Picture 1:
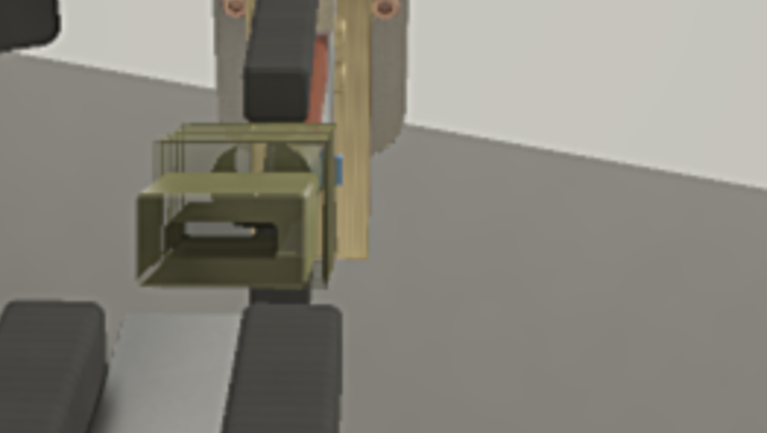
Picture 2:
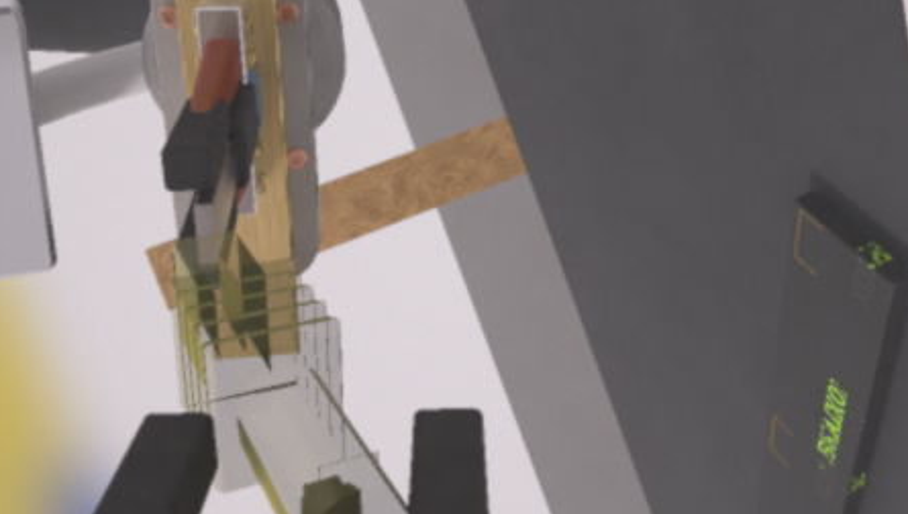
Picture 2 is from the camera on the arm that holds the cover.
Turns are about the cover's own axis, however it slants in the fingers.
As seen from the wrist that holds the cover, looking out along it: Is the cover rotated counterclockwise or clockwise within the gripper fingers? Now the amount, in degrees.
1.6° clockwise

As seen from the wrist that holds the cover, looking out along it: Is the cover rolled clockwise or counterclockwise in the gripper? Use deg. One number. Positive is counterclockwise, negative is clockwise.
-1.6

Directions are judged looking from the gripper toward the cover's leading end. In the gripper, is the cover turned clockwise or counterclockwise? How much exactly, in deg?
1.6° clockwise
